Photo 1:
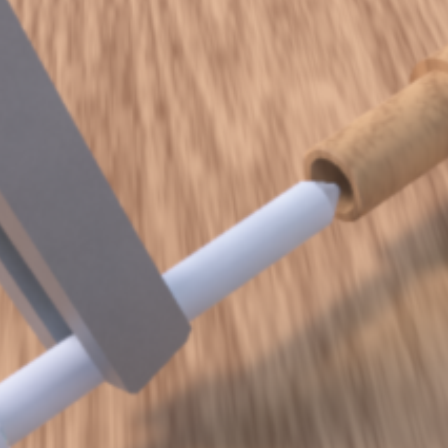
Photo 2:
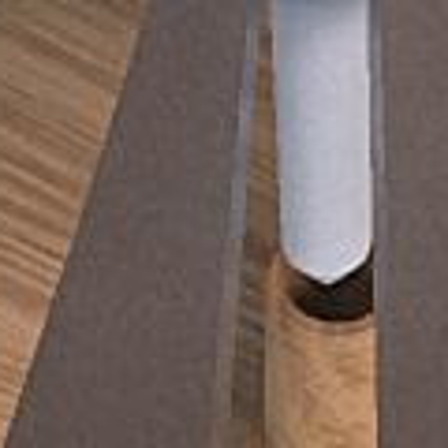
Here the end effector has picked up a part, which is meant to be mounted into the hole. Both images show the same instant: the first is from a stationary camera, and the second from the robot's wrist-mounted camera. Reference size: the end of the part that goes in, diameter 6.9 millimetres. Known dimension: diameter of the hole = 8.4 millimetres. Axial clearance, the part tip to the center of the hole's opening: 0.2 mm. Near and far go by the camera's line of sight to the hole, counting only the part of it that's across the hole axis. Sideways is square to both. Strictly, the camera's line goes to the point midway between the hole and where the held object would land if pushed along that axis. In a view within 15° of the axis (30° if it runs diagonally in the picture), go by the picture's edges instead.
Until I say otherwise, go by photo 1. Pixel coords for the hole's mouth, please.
(331, 185)
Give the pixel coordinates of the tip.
(335, 189)
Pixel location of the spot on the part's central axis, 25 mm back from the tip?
(201, 281)
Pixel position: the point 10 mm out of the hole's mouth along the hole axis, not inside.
(279, 220)
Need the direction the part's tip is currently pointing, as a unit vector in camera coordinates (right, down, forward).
[0.63, -0.42, 0.65]
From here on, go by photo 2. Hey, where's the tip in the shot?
(327, 275)
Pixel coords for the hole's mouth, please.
(336, 280)
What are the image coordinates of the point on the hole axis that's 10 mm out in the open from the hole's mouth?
(338, 196)
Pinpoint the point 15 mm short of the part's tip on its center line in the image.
(323, 147)
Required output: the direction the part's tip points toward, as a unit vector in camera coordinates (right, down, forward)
[0.03, 0.75, 0.66]
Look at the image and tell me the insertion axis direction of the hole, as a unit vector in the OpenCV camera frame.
[0.00, 0.75, 0.66]
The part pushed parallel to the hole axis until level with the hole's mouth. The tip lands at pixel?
(327, 276)
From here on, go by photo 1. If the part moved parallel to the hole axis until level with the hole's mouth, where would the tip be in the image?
(336, 189)
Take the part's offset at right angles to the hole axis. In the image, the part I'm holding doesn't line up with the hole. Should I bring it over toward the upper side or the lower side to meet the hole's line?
upper
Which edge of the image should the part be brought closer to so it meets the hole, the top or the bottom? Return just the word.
top
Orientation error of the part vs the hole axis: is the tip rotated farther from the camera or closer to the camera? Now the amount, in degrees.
1° farther
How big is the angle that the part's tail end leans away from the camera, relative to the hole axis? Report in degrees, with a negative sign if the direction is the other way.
-1
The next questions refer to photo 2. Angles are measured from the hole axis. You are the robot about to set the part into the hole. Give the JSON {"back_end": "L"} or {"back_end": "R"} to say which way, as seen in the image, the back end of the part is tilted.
{"back_end": "L"}
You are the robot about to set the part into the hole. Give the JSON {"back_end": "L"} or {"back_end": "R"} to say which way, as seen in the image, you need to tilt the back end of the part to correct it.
{"back_end": "R"}
